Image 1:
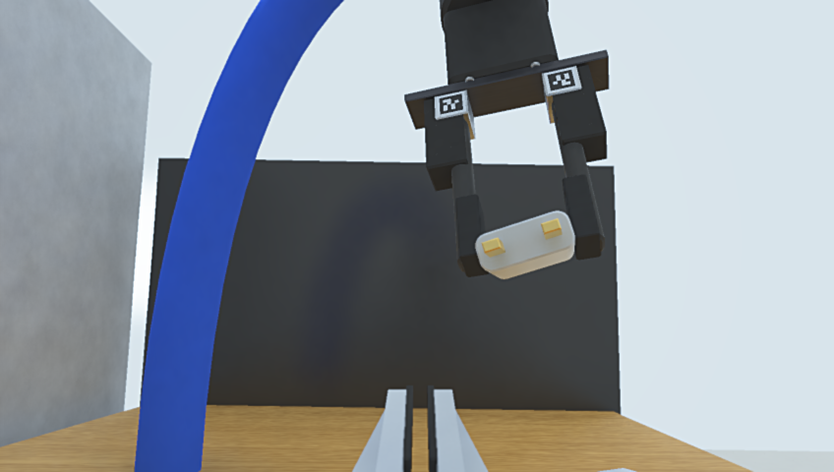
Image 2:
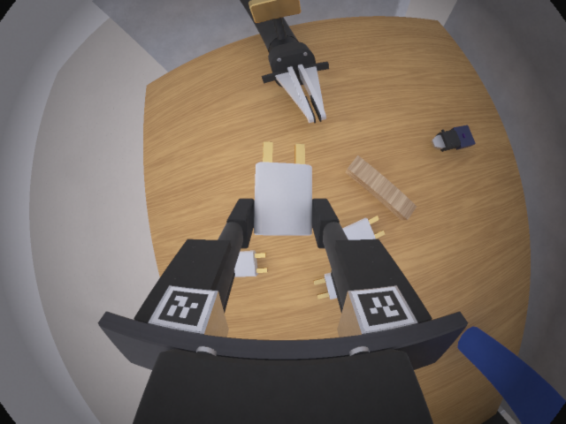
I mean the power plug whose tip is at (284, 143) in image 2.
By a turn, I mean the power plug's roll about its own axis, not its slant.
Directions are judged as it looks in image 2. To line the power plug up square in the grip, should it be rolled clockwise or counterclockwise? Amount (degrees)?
8° counterclockwise
